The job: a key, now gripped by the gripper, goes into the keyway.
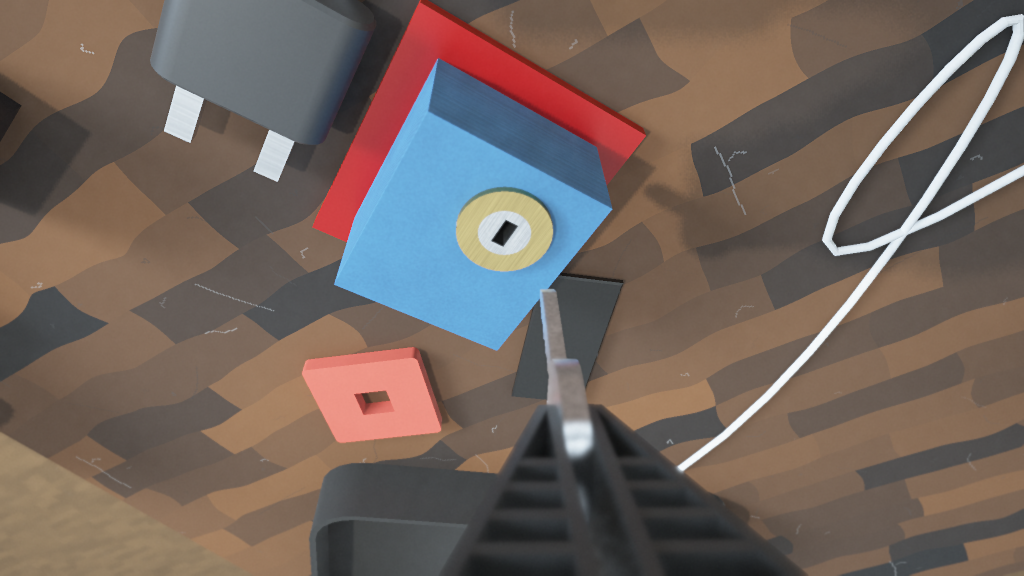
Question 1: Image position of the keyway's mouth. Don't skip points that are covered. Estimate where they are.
[504, 233]
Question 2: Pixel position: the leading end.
[546, 292]
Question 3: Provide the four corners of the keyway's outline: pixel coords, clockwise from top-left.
[505, 219], [518, 225], [503, 246], [490, 240]
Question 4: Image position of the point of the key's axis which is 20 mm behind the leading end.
[558, 374]
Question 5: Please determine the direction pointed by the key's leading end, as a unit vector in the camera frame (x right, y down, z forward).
[-0.05, -0.68, 0.74]
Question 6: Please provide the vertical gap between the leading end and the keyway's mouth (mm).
27.8 mm
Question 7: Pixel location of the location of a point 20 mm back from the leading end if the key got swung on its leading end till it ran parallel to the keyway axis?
[553, 370]
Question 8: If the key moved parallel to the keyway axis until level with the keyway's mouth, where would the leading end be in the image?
[539, 212]
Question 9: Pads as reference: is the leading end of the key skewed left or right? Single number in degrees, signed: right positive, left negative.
-2
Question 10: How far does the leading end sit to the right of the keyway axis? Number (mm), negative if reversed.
8.1
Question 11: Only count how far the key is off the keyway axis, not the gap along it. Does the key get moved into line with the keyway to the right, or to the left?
left
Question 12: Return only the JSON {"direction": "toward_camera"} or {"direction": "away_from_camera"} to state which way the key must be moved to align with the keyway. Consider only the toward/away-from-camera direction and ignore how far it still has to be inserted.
{"direction": "away_from_camera"}
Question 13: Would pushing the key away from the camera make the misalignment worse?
No
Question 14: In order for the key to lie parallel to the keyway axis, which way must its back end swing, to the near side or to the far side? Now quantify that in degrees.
Near side, 3°
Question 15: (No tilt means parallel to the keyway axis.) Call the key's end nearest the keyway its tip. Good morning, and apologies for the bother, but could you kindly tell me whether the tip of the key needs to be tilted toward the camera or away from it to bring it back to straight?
Away
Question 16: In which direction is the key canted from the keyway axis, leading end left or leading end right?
Left
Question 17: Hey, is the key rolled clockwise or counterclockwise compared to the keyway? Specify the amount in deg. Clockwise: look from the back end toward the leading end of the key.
Counterclockwise, 30°
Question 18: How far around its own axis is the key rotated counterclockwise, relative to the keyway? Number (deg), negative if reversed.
30
